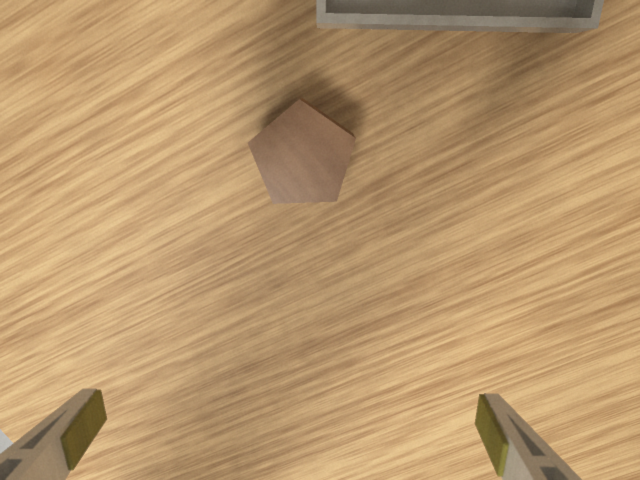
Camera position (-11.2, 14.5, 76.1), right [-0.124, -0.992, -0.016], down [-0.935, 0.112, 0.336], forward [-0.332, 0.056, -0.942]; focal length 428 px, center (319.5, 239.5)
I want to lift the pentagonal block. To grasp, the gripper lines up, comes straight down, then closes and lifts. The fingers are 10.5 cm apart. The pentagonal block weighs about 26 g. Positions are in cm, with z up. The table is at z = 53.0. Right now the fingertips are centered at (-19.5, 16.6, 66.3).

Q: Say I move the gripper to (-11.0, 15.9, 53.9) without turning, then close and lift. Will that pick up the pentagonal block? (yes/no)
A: no

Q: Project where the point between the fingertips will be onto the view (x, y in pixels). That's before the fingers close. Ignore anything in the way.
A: (297, 86)

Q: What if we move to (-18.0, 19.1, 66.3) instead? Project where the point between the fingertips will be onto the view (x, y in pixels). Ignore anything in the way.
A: (189, 370)

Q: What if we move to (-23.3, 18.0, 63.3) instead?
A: (274, 434)

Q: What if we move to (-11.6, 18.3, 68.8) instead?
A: (106, 142)

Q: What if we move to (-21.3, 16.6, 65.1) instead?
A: (300, 425)
